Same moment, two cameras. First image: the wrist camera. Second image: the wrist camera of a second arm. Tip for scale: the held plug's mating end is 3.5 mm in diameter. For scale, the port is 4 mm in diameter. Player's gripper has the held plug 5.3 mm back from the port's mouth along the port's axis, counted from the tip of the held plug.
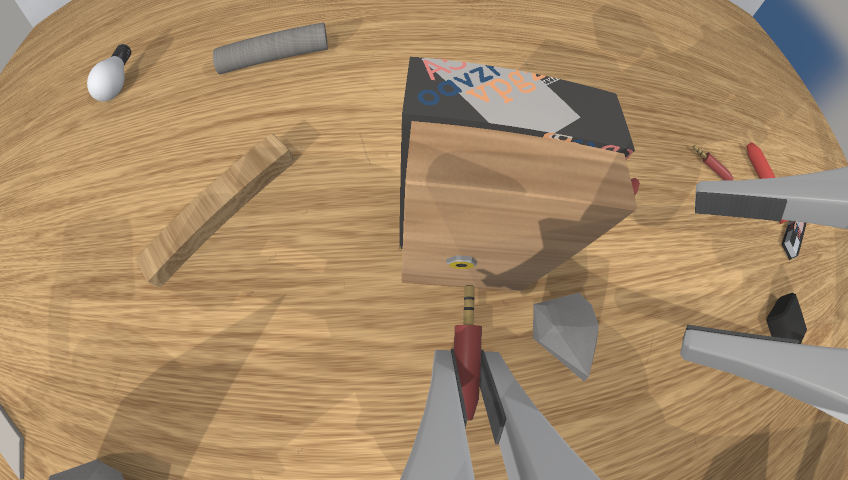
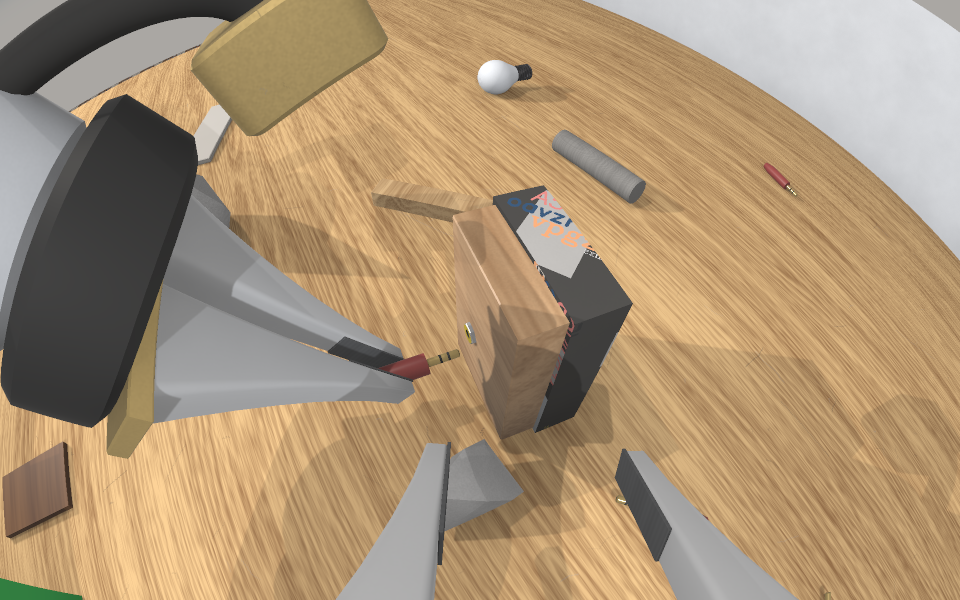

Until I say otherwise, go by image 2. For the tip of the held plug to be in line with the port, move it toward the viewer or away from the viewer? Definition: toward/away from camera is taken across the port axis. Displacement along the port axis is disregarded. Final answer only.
Toward
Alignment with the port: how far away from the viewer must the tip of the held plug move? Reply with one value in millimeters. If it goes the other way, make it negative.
-2.8
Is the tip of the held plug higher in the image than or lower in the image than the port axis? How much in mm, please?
6.1 mm lower
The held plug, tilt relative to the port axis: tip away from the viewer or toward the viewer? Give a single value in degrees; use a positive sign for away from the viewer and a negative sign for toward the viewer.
-1
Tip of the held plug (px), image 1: (469, 285)
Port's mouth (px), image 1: (461, 265)
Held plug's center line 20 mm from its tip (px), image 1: (467, 344)
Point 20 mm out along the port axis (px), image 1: (459, 325)
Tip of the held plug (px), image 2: (459, 352)
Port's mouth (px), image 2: (467, 334)
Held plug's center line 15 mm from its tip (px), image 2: (424, 364)
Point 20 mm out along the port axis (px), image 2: (421, 349)
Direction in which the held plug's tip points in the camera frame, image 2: [0.93, -0.31, 0.22]
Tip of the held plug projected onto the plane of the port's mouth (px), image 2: (471, 348)
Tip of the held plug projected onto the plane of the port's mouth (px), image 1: (469, 270)
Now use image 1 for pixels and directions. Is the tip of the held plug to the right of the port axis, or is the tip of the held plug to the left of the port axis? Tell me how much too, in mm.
2.9 mm right
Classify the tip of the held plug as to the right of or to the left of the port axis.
Right
